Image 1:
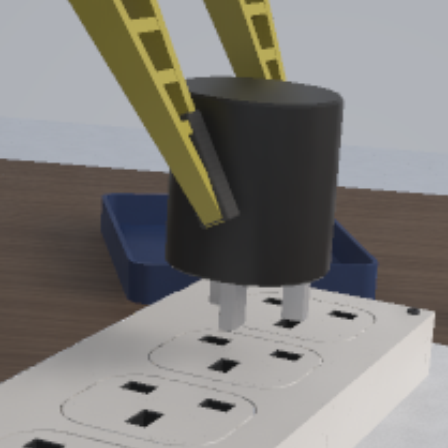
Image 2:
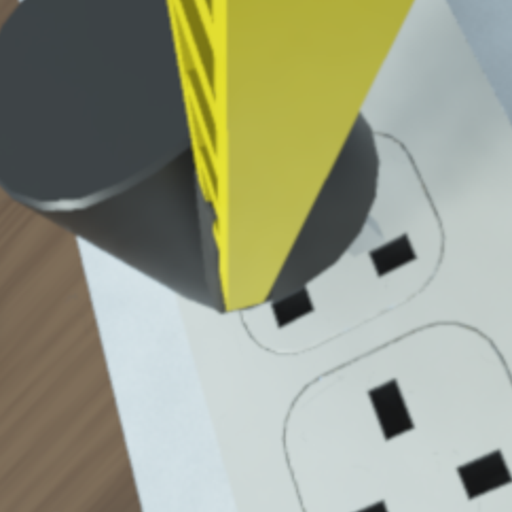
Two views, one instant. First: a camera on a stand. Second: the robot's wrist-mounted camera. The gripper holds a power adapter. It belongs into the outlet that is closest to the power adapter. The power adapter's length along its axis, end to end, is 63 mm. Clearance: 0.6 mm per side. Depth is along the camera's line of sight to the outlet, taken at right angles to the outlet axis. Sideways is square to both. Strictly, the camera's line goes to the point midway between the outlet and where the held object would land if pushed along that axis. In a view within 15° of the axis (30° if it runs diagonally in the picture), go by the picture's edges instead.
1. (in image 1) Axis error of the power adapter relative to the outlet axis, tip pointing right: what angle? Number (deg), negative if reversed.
0

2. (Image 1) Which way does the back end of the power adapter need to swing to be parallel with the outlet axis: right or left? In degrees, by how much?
0°
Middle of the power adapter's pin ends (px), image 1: [243, 320]
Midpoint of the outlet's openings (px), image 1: [235, 357]
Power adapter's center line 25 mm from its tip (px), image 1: [249, 231]
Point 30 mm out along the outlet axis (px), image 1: [242, 252]
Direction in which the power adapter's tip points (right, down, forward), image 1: [-0.08, 0.96, 0.29]
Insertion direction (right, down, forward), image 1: [-0.08, 0.96, 0.29]
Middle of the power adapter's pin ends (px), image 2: [297, 226]
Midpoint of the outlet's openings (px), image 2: [325, 240]
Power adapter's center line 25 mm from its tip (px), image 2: [235, 172]
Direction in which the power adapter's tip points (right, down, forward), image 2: [0.44, 0.32, 0.84]
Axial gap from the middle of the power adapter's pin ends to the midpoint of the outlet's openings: 11 mm
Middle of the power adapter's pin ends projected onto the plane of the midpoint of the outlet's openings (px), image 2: [320, 245]
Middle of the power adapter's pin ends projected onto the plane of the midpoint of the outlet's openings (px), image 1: [240, 357]

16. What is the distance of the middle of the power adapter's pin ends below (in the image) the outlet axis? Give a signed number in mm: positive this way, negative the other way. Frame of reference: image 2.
1

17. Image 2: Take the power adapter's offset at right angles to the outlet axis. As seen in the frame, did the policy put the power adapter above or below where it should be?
Below
